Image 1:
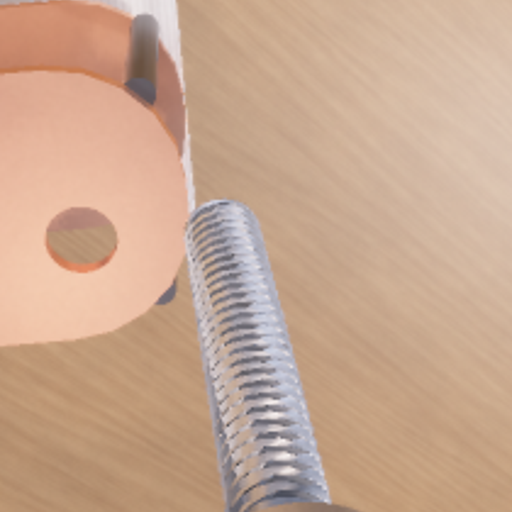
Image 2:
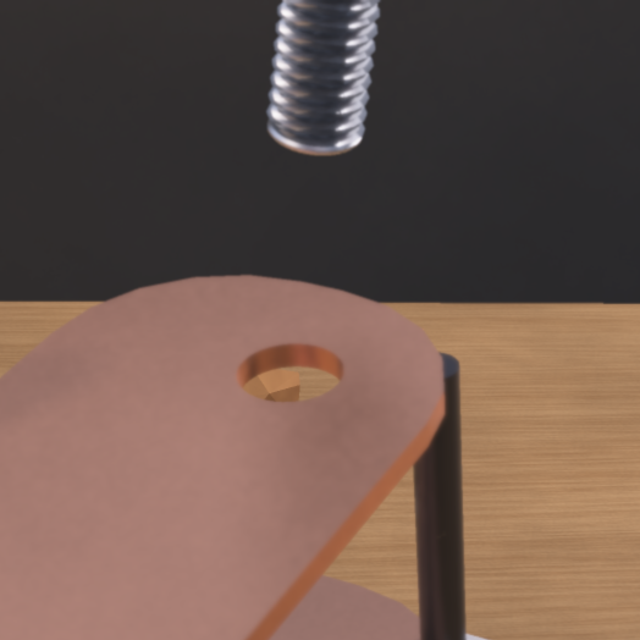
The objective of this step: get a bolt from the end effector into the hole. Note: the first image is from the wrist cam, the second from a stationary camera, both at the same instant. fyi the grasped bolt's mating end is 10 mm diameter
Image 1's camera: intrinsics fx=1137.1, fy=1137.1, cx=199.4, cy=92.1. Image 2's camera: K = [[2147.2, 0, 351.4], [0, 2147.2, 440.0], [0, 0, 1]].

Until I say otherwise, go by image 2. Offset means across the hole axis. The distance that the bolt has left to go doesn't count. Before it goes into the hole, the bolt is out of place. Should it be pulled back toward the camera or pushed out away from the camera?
Pulled back

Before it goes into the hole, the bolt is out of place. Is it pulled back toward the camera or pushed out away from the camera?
Pushed out

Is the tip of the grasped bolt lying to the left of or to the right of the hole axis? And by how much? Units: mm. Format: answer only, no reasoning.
Right, 4.0 mm

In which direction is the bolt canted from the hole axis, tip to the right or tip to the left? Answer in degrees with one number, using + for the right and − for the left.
-9.3

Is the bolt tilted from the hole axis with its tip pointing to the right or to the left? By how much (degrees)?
Left, 9.3 degrees
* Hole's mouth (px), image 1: [81, 240]
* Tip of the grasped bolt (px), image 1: [220, 228]
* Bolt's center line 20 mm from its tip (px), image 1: [241, 326]
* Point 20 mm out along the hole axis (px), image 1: [69, 309]
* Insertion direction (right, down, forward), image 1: [-0.02, -0.32, 0.95]
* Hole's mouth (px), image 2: [290, 372]
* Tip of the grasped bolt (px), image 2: [314, 133]
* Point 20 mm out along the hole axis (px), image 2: [275, 188]
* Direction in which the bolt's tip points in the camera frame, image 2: [-0.11, 0.81, 0.57]
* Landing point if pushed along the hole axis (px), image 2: [322, 263]
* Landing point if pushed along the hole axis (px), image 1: [216, 182]
